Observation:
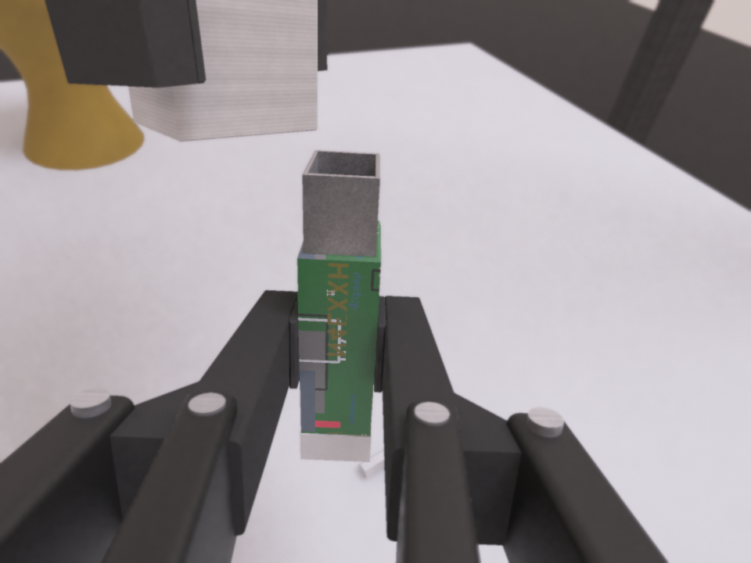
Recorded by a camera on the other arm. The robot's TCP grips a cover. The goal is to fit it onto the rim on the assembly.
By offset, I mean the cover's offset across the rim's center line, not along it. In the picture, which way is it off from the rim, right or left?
left

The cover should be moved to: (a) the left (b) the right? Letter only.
b
